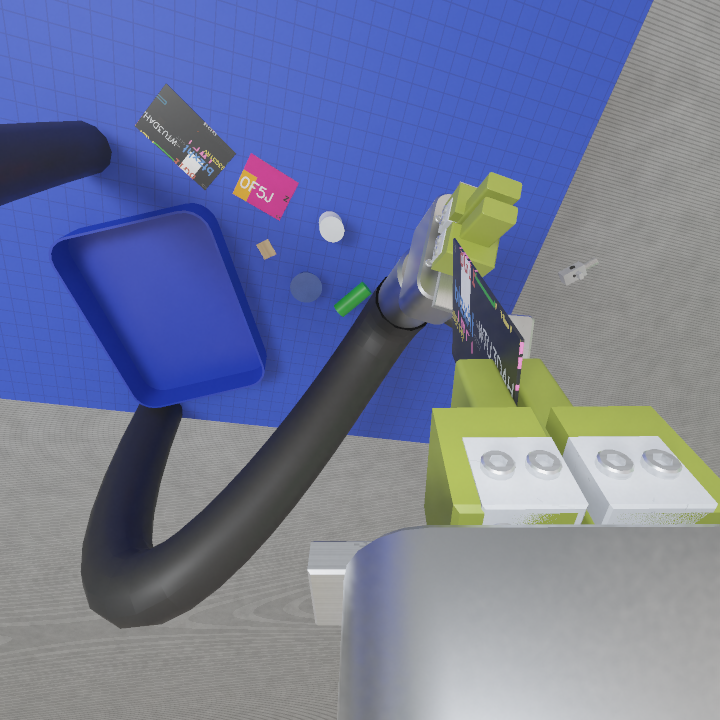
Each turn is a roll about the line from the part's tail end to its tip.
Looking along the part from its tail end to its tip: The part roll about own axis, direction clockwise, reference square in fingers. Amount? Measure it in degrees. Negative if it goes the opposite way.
-5
